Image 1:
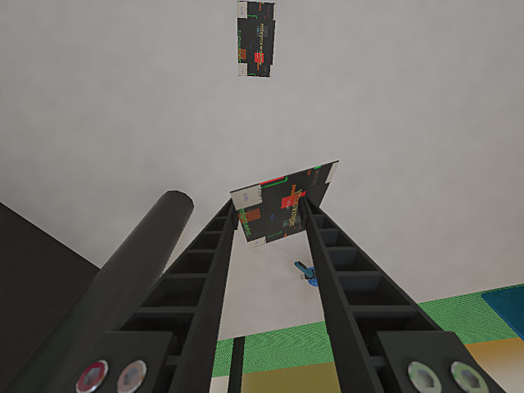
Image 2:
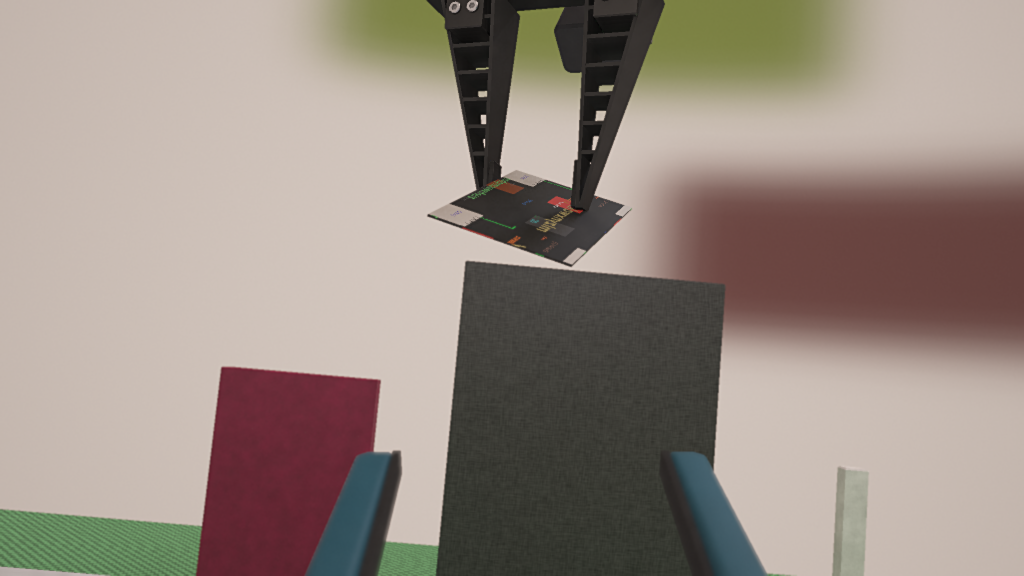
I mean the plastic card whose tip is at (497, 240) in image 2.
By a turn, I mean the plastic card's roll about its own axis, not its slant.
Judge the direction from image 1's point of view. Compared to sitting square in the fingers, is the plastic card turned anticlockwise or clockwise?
anticlockwise
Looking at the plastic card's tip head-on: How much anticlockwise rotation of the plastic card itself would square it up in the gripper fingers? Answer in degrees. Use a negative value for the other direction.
17.6
